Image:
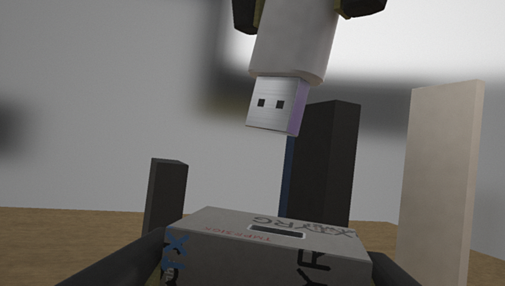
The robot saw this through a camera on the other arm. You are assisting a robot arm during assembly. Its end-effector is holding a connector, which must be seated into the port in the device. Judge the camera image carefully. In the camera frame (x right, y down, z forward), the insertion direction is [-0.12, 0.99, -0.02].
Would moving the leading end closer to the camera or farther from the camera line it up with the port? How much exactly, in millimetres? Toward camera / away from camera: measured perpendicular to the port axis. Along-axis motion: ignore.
7.4 mm farther
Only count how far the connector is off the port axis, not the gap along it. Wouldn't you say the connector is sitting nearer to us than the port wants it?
Yes
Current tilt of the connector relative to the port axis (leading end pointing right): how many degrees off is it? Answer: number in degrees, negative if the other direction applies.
-7
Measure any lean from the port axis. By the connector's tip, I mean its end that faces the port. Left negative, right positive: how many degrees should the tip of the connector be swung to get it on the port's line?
7°
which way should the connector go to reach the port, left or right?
right
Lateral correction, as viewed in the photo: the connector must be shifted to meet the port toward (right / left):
Right
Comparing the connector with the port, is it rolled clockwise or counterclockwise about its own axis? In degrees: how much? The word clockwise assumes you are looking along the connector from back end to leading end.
31° clockwise
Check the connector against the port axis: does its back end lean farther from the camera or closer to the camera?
farther
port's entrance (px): (276, 231)
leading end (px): (270, 131)
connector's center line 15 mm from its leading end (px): (286, 66)
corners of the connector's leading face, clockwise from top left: (244, 125), (286, 132), (298, 137), (256, 130)
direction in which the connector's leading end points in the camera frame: [-0.24, 0.97, -0.07]
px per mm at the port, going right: 4.2
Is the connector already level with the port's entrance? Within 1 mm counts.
no
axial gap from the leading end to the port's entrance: 23.3 mm
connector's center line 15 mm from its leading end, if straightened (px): (278, 64)
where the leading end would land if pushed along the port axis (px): (257, 237)
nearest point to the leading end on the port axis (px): (287, 134)
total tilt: 8°
